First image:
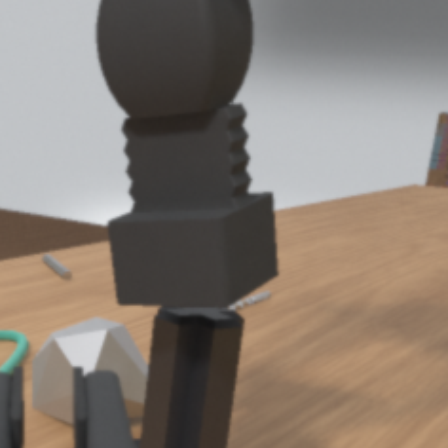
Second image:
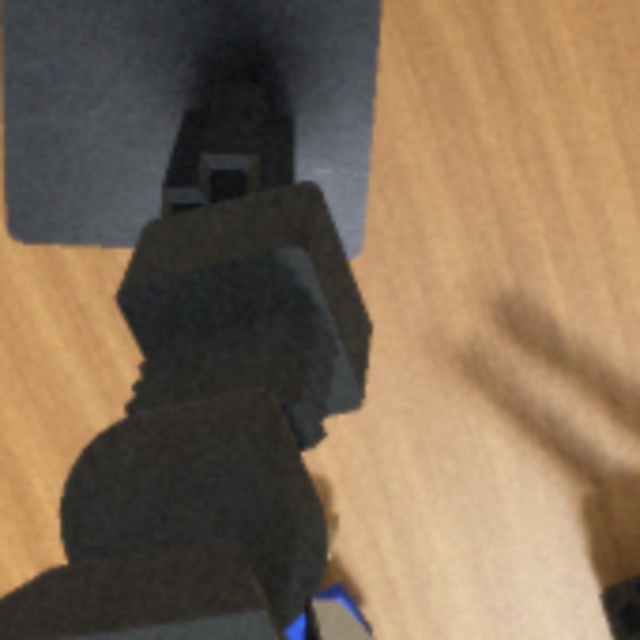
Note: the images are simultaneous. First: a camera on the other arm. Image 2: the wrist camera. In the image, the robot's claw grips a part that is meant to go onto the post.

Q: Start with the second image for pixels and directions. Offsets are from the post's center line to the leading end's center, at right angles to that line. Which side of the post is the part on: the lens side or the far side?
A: the far side
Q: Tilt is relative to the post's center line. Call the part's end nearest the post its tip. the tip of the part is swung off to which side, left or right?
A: right
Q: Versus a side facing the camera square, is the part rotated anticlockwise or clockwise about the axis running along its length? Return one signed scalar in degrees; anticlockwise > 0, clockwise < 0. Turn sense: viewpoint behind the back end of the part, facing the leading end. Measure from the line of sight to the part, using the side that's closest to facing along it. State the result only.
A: 32
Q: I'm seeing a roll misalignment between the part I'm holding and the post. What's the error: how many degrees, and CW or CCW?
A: 22° CCW
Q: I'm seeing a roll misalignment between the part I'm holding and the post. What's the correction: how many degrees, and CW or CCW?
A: 22° CW
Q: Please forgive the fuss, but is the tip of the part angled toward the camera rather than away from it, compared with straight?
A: Yes
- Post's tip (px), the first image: (200, 310)
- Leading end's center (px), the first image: (198, 289)
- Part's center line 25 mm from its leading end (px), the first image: (188, 188)
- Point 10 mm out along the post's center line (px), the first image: (205, 272)
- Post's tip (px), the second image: (227, 222)
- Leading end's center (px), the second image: (259, 278)
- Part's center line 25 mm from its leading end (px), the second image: (236, 366)
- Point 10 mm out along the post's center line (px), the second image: (224, 242)
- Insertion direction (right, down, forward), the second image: [0.10, -0.50, 0.86]
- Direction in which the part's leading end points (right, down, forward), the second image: [0.20, -0.64, 0.74]
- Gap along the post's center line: 7.1 mm
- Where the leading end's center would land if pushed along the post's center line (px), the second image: (260, 263)
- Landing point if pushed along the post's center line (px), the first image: (194, 317)
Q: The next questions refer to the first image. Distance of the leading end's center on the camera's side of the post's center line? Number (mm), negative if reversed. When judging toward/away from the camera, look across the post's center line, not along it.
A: 9.1
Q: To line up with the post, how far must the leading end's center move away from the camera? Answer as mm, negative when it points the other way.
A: 9.1
